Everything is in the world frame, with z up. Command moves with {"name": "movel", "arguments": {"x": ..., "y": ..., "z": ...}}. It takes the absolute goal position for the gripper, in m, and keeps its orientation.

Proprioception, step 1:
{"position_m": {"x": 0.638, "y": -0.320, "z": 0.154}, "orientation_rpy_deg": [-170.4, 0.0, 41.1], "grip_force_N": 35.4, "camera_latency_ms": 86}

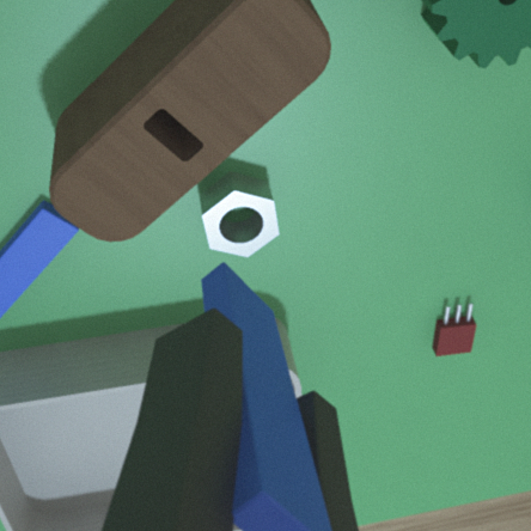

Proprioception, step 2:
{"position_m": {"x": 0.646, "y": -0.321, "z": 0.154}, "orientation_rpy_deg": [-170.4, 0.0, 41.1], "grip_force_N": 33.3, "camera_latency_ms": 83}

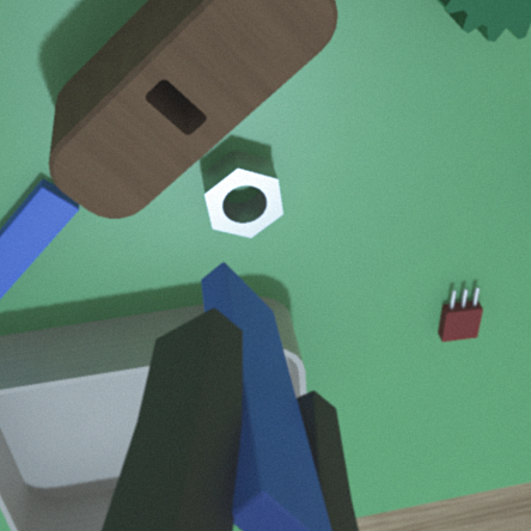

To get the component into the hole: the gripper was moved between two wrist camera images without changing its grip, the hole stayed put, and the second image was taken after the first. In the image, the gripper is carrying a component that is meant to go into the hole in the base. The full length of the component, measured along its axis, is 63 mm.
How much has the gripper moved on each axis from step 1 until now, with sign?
{"x": 0.008, "y": -0.001, "z": 0.000}

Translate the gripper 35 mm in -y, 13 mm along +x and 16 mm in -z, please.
{"name": "movel", "arguments": {"x": 0.659, "y": -0.356, "z": 0.138}}
